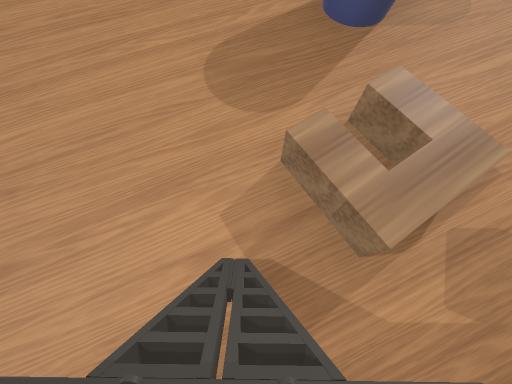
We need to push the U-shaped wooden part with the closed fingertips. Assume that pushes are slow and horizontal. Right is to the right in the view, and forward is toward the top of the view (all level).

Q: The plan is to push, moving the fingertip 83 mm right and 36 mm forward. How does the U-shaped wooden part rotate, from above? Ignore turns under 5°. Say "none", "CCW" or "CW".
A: CCW

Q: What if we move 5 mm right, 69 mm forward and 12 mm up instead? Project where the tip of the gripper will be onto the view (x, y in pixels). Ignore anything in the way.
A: (247, 126)

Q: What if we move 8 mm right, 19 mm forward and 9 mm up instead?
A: (251, 219)

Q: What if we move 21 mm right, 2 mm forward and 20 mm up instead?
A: (285, 254)
